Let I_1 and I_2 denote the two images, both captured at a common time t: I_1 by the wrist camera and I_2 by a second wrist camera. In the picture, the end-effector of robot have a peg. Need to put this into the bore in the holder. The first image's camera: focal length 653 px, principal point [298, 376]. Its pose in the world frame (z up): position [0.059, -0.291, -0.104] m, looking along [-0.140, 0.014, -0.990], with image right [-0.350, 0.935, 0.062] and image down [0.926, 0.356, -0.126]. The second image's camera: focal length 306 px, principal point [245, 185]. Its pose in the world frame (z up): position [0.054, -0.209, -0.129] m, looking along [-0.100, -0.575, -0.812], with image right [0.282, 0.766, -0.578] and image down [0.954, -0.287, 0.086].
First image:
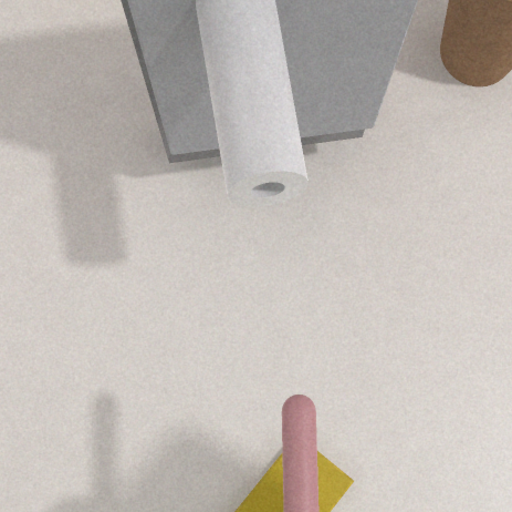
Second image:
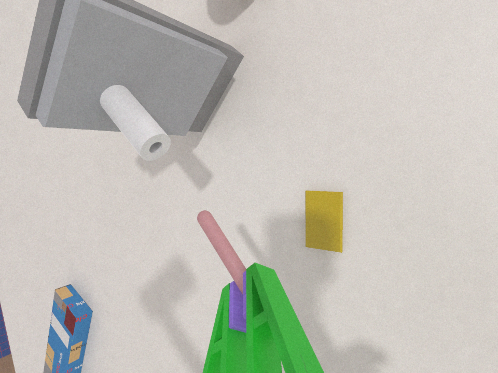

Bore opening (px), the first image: [267, 189]
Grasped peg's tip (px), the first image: [298, 394]
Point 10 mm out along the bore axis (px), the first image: [277, 245]
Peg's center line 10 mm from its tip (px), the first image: [299, 456]
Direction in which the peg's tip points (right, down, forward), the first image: [-0.02, -0.99, 0.13]
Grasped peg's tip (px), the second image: [201, 211]
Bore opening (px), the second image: [155, 147]
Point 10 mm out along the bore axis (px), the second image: [168, 163]
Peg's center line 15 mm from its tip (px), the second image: [222, 246]
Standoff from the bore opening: 35.9 mm
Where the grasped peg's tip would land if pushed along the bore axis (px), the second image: [150, 149]
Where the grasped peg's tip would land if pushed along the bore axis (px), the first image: [262, 185]

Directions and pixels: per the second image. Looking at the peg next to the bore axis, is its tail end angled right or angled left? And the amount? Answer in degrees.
7° left

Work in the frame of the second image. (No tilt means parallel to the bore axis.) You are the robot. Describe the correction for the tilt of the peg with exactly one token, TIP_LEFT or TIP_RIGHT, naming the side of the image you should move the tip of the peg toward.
TIP_LEFT

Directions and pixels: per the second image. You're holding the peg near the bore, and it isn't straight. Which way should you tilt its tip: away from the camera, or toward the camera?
away

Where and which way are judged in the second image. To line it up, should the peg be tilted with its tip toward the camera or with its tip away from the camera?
Tilt it 5° with its tip away from the camera.

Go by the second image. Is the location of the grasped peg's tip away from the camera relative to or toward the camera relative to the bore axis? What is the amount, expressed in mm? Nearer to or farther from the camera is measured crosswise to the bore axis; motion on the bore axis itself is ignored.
1.2 mm toward

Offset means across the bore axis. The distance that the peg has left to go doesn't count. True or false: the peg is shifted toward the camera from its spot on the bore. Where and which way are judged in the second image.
True

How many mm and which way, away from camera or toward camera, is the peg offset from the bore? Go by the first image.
2.4 mm toward the camera.

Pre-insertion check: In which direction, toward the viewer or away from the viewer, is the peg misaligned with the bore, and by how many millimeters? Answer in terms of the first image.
Toward the viewer, 2.4 mm
